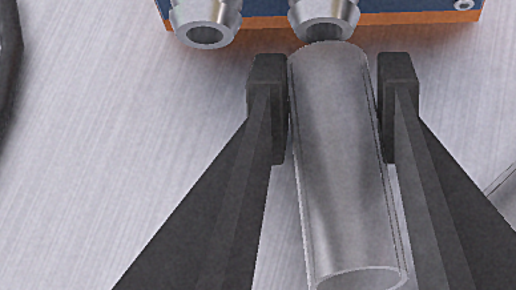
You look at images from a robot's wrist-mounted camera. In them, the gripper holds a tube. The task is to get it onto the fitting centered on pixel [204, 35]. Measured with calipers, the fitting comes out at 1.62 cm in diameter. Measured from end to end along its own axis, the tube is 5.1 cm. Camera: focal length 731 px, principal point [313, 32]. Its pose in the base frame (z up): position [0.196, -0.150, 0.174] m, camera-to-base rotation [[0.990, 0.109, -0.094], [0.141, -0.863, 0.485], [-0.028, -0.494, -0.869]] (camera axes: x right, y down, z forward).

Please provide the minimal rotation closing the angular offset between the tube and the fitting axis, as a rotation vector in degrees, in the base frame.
[6, 1, -6]

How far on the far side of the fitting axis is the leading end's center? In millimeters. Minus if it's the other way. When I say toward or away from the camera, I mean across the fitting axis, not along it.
+10.1

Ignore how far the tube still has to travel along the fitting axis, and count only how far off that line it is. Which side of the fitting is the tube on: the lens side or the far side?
the far side

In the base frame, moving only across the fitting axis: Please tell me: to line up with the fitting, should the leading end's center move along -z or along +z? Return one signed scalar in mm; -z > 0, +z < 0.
-12.5

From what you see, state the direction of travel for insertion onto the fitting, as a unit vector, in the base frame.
[-0.16, 0.99, 0.00]

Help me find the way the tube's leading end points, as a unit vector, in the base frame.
[-0.26, 0.96, -0.11]

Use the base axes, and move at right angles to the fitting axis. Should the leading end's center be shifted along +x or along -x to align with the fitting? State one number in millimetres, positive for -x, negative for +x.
+25.8

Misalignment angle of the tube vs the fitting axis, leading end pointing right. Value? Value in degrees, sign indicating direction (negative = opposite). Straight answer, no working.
-5

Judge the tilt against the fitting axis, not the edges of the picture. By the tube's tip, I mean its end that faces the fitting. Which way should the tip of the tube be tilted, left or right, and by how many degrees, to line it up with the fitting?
Right, 5 degrees

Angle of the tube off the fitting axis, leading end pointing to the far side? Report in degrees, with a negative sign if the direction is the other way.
+7

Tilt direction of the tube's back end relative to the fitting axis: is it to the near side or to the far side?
near side
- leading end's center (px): [325, 64]
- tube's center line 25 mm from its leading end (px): [340, 161]
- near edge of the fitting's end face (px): [202, 20]
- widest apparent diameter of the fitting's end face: 58 px
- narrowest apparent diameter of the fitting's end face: 28 px
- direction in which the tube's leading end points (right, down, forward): [-0.12, -0.80, 0.59]
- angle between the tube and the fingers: 39 deg
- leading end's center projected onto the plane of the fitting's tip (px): [325, 58]
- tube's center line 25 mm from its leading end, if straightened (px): [328, 167]
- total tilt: 9 deg
